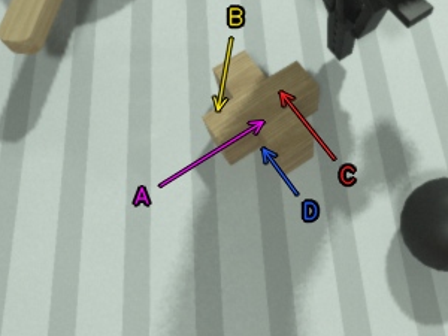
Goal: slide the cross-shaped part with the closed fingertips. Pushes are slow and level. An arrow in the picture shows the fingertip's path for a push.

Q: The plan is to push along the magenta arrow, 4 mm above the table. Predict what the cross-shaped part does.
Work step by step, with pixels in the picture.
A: The push goes from (160, 185) to (262, 122).
In the picture, it goes mostly right.
The center of mass is at (263, 113). Projected to the push's height, it's at (264, 121).
The push's line passes through the center of mass.
Pushing right, through the center of mass, slides it with almost no turn.
Answer: It slides along with almost no turn.
